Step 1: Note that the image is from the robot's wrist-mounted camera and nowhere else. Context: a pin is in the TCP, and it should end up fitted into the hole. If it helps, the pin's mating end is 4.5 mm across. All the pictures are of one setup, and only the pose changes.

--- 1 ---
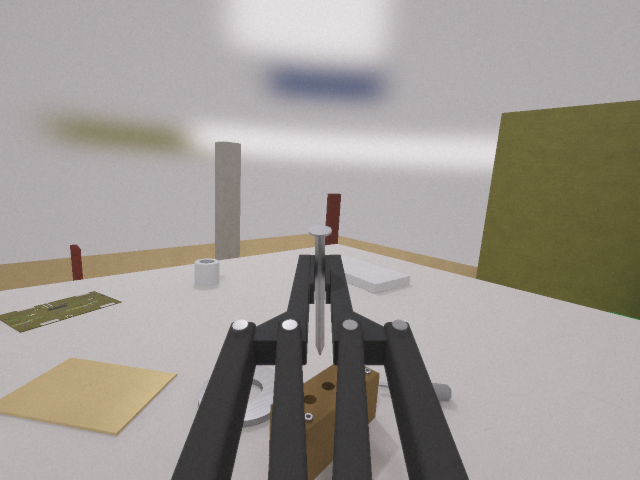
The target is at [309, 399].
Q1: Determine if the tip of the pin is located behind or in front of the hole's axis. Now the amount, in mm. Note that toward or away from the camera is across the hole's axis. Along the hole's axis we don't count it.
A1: 3 mm behind
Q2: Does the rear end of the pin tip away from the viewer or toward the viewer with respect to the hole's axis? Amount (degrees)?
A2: 15.5° toward
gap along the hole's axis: 24 mm

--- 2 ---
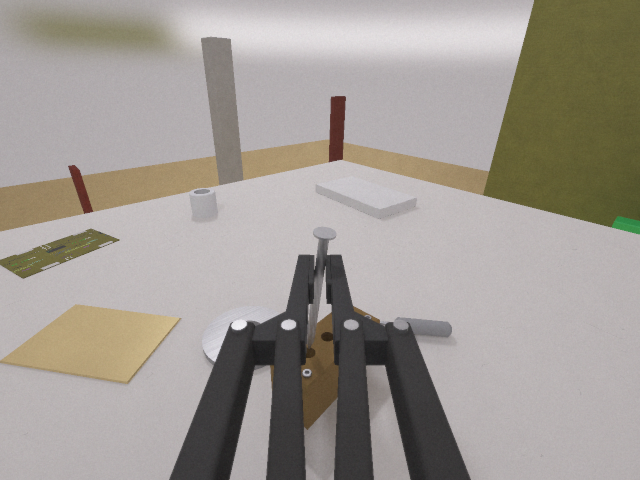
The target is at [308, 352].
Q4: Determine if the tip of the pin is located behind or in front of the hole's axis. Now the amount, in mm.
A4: 2 mm behind
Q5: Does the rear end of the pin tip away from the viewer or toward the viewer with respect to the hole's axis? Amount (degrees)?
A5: 4.1° toward
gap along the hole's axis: 1 mm

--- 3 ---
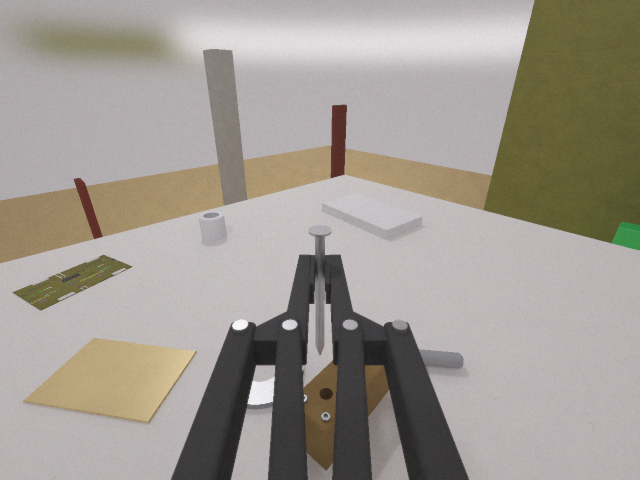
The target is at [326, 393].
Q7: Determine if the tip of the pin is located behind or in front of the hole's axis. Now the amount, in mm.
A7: 4 mm behind
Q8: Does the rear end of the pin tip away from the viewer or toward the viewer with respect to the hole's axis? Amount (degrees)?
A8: 0.0°
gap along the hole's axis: 23 mm

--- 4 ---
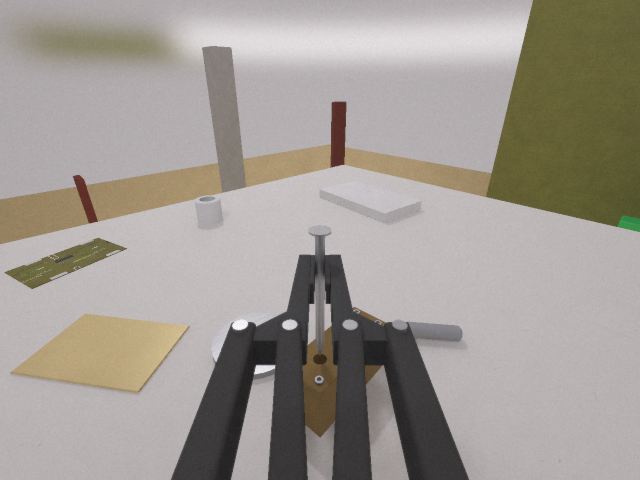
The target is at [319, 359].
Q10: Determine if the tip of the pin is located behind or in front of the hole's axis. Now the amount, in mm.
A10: 0 mm
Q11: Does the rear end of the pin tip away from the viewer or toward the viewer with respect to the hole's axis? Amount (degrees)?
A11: 0.0°
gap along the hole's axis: 3 mm

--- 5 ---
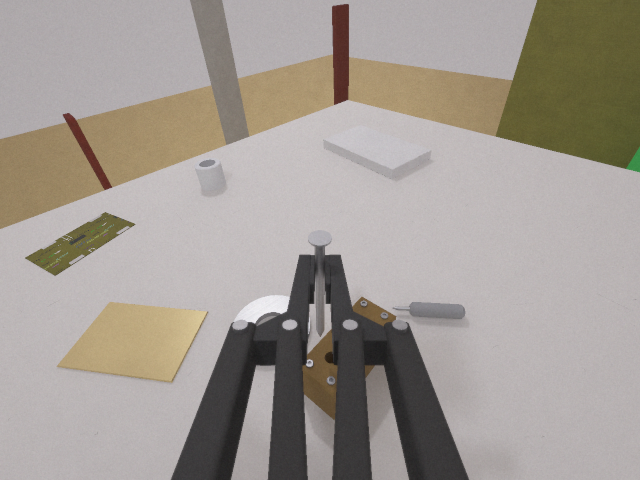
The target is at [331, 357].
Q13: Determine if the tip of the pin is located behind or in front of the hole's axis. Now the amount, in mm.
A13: 5 mm behind
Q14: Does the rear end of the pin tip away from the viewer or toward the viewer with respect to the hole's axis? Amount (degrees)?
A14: 0.5° toward
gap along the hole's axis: 14 mm

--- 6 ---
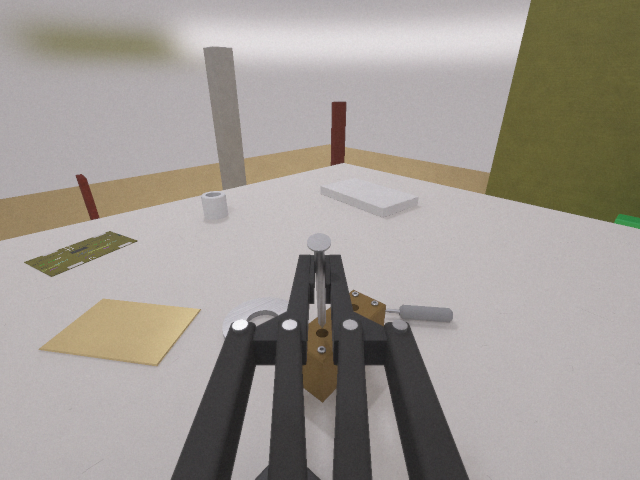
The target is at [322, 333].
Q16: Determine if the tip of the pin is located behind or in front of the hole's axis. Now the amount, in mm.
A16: 2 mm in front
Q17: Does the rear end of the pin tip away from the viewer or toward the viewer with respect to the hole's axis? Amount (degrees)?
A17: 20.4° toward
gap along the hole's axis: 6 mm

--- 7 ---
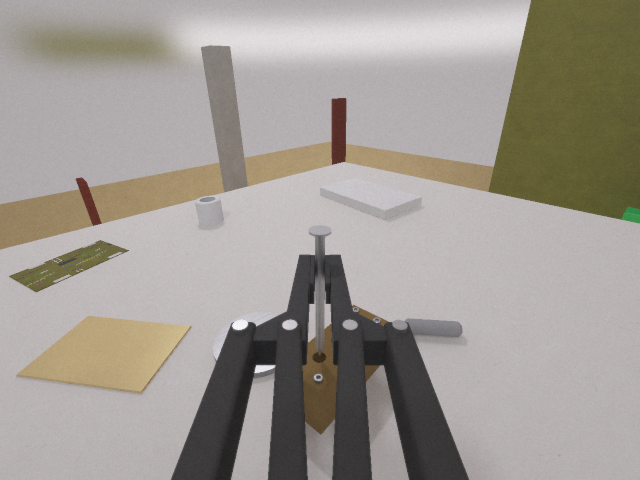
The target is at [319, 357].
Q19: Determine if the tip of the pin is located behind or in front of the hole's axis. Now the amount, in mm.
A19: 1 mm in front
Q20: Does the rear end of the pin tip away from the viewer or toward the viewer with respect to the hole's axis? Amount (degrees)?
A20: 0.4° away
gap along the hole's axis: 3 mm

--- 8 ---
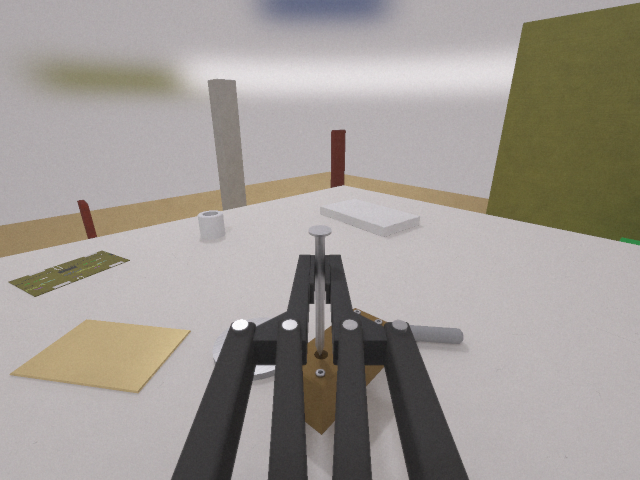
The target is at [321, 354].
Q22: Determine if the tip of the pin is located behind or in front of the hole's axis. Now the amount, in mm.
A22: 2 mm in front
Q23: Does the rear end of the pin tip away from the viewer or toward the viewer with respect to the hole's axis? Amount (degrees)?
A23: 4.7° toward
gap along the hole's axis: 1 mm
